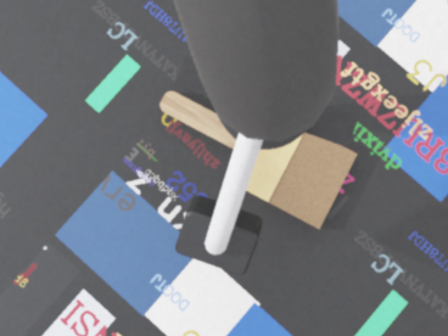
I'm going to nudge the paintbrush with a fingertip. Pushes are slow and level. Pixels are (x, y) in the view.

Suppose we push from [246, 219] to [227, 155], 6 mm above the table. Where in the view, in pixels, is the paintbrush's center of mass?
[270, 155]

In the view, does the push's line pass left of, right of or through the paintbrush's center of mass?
Left of it

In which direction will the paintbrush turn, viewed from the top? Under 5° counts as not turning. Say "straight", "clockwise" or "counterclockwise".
clockwise
